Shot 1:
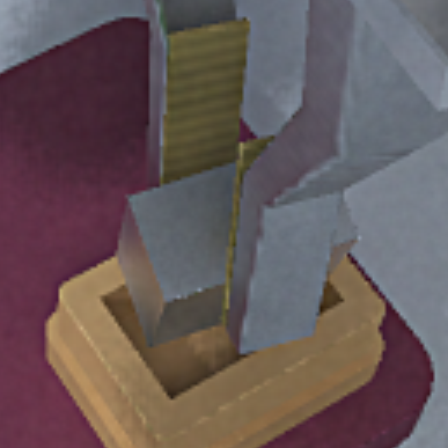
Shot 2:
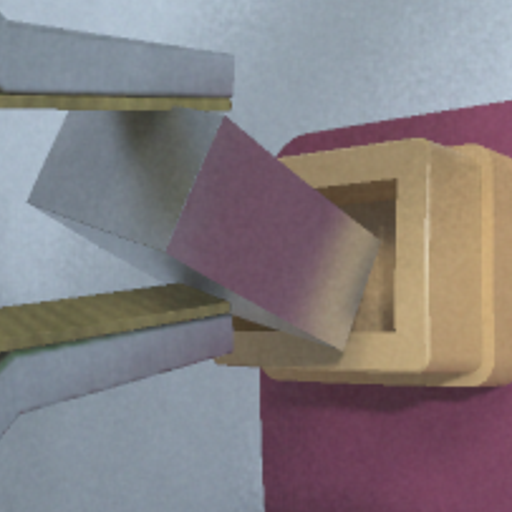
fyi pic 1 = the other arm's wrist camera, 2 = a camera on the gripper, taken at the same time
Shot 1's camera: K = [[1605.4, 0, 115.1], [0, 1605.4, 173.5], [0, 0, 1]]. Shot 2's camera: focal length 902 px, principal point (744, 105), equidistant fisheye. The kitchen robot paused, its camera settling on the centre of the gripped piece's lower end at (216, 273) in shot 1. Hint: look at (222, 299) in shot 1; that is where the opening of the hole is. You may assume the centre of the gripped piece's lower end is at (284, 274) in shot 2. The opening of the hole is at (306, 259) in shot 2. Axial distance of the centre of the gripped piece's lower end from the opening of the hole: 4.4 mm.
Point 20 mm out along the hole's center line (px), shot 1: (234, 238)
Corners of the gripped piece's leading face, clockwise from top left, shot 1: (116, 255), (282, 200), (317, 291), (149, 348)
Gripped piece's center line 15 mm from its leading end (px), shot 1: (226, 252)
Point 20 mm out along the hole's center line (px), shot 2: (206, 240)
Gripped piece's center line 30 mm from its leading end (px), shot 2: (148, 184)
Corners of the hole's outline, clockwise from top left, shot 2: (235, 197), (397, 178), (395, 332), (230, 330)
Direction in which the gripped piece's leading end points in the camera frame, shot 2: [0.16, 0.49, 0.86]
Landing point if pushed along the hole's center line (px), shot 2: (305, 277)
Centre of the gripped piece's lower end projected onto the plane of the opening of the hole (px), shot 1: (214, 286)
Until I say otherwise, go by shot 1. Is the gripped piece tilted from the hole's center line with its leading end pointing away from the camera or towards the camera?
Away
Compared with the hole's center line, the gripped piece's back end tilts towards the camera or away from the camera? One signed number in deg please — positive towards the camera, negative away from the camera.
+16
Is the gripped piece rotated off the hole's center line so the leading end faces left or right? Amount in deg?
Left, 4 deg
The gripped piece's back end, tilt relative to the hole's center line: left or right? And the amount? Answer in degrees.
Right, 4 deg
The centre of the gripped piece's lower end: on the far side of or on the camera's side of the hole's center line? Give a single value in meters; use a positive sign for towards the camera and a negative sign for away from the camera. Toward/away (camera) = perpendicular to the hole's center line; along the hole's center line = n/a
-0.0021
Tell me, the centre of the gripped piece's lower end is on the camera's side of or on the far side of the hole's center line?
Far side
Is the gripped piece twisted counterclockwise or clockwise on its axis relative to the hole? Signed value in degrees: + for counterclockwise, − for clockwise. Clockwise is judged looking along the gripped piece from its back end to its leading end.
-12
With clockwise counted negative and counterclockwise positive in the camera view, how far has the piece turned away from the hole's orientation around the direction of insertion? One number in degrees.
-12°
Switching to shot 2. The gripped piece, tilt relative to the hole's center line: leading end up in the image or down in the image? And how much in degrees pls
Down, 15 deg
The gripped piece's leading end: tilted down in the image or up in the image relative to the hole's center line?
Down
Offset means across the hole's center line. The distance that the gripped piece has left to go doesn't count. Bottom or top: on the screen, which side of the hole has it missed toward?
bottom
